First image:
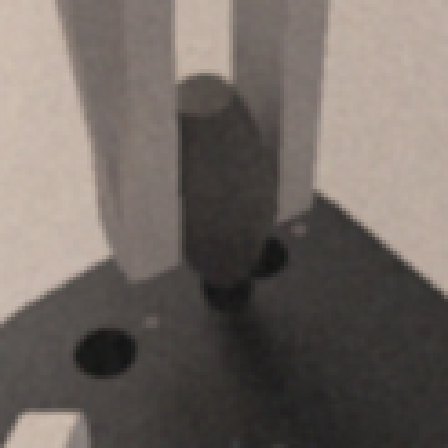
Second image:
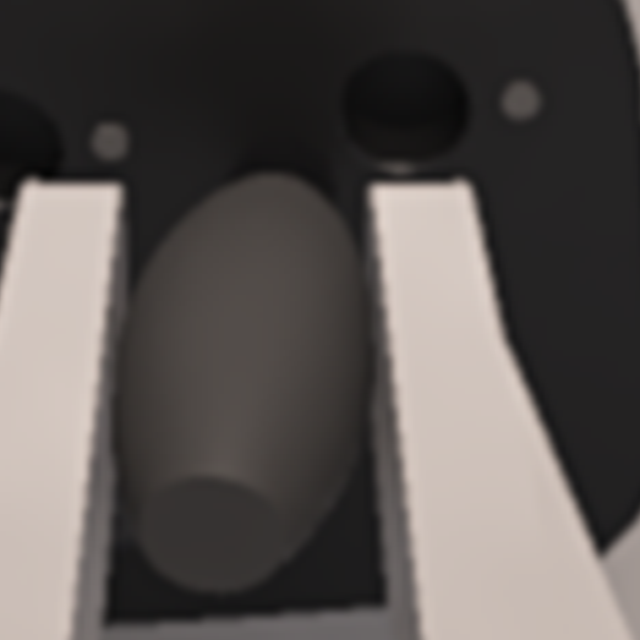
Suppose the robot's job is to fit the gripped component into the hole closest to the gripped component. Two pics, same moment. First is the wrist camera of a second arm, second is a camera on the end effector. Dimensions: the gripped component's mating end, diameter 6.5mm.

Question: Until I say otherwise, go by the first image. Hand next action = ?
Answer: Swing the gripped component's tail end 2.7° right, pivoting on its tip. Shift the gripped component 4 mm right and 7 mm farther from the camera. Then guide it straight in.
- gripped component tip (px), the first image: x=228, y=291
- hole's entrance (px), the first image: x=259, y=256
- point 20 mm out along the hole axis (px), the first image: x=256, y=145
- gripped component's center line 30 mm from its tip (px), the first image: x=205, y=121
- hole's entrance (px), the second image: x=404, y=112
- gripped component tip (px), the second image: x=282, y=183
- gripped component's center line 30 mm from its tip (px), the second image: x=222, y=482
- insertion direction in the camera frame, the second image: [0.05, -0.28, 0.96]
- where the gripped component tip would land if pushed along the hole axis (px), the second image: x=283, y=171
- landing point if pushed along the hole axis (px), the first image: x=229, y=299
